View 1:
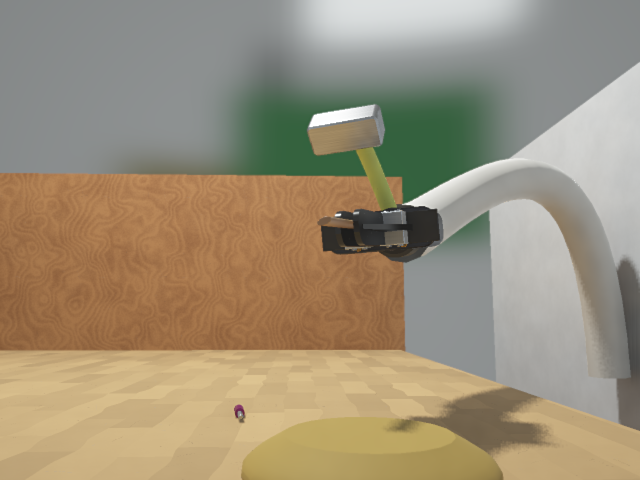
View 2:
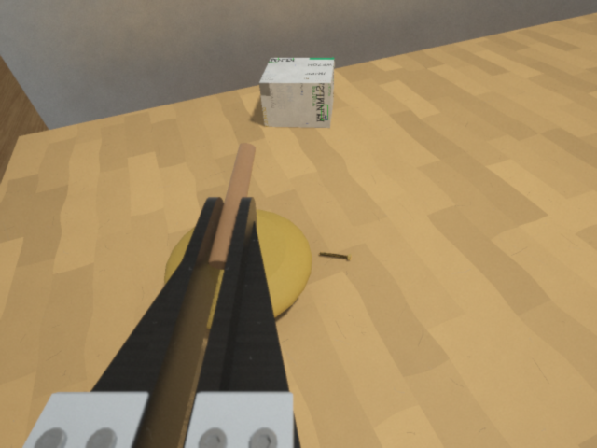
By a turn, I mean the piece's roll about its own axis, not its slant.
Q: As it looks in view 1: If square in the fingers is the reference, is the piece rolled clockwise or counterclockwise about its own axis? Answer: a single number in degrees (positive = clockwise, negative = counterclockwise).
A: -14.4
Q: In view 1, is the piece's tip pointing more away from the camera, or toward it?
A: toward
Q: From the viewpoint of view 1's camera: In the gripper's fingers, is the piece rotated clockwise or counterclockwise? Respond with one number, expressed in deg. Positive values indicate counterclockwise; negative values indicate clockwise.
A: 14.4
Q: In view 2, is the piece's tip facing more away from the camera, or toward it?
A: away
